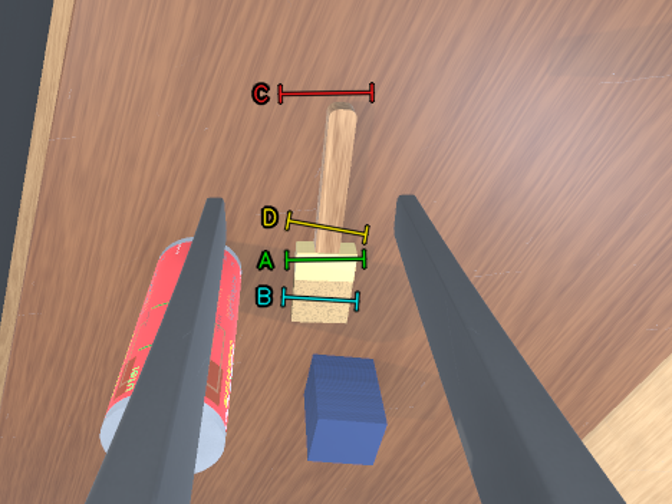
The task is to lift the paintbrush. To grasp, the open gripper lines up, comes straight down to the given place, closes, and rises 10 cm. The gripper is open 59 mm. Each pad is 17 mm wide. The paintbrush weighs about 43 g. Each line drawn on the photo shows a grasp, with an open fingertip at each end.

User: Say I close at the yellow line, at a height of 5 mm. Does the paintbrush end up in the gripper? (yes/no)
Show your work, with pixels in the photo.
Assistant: Open fingertips: (288, 220) and (365, 234)
Way in: clear.
The fingers overlap it by 7 mm from their tips.
Width at the pads: 20 mm
Once gripped, the pads press on it head-on.
Weight: about 43 g
Center of mass: (326, 243), 13 mm horizontally from the middle of where it's gripped
The pads can hold that.
Answer: yes
